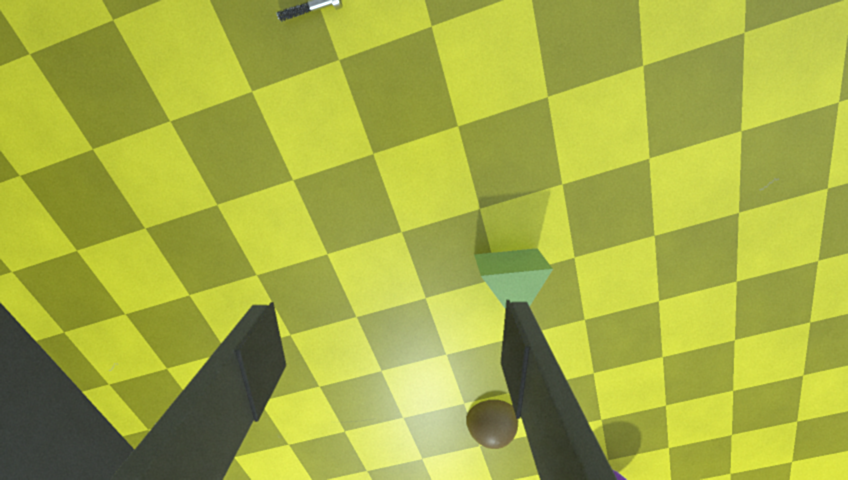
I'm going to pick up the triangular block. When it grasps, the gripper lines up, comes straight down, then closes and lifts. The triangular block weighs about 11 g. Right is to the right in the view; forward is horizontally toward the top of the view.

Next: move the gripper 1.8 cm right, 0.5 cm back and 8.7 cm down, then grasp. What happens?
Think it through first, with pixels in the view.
Open fingertips: (378, 239) and (502, 238)
Their height above the table: -0.1 cm
Way in: a finger hits the triangular block at (512, 272).
Answer: A finger hits the triangular block on the way in.

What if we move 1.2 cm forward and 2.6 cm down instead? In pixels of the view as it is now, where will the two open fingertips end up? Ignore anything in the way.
(303, 261) and (490, 259)

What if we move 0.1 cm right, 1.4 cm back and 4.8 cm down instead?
(328, 291) and (478, 289)

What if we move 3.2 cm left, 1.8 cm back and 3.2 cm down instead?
(238, 320) and (403, 318)
